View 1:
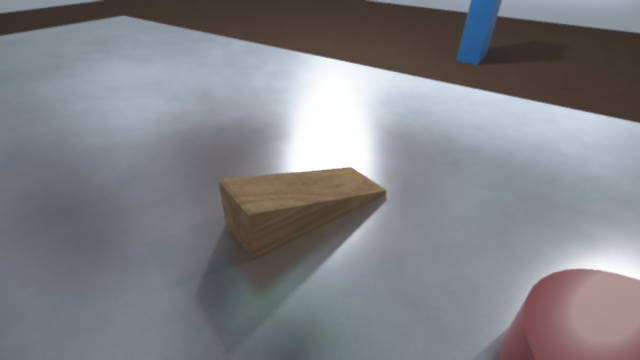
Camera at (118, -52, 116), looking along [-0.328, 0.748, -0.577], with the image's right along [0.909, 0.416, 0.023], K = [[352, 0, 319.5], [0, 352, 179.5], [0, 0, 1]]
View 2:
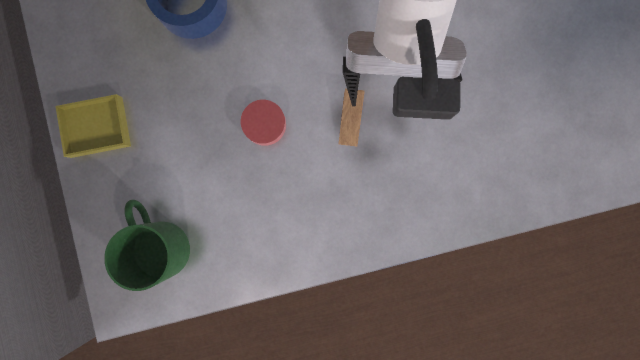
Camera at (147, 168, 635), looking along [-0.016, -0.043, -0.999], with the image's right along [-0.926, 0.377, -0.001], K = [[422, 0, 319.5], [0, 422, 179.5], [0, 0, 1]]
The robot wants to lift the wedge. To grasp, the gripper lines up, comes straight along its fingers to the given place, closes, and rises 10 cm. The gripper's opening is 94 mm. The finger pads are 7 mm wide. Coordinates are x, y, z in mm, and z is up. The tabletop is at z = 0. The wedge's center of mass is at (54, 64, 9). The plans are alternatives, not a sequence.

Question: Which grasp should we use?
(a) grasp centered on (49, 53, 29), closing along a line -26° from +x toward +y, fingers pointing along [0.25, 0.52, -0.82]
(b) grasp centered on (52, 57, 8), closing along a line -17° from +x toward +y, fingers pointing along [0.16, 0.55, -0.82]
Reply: (b)

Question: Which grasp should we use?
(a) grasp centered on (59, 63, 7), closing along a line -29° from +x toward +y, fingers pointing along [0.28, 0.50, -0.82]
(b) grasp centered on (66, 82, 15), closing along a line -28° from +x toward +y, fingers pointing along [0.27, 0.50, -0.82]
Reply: (a)

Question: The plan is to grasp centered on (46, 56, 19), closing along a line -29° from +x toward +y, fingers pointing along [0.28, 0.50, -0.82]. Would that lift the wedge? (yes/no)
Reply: yes
